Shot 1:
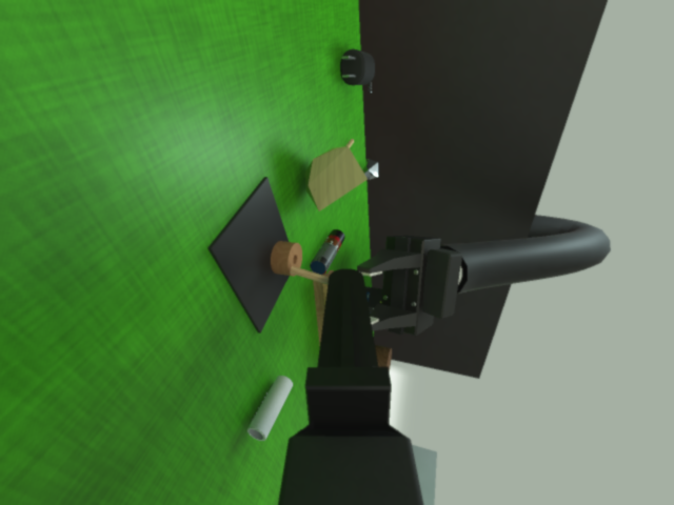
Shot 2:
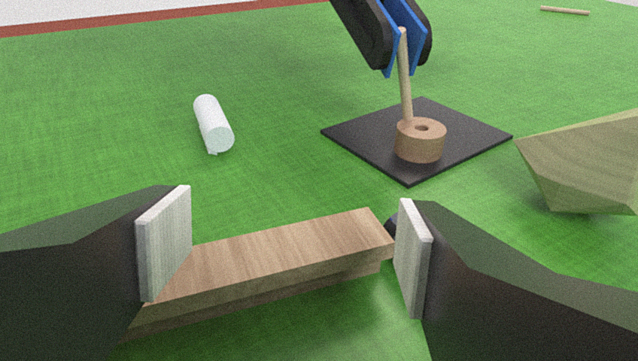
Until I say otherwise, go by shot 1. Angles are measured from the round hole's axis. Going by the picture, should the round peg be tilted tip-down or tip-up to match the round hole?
tip-down
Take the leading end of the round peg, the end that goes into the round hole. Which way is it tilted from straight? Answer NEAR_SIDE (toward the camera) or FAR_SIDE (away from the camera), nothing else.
NEAR_SIDE
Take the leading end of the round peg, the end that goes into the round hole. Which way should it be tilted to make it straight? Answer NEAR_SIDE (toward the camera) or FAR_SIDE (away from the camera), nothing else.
FAR_SIDE
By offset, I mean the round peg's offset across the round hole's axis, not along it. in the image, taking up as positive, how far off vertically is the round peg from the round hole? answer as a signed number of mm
-6.1 mm
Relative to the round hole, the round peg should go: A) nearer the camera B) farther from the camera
B
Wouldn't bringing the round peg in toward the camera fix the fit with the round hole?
No
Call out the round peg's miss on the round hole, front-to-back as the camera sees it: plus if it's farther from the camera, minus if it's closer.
-6.2 mm
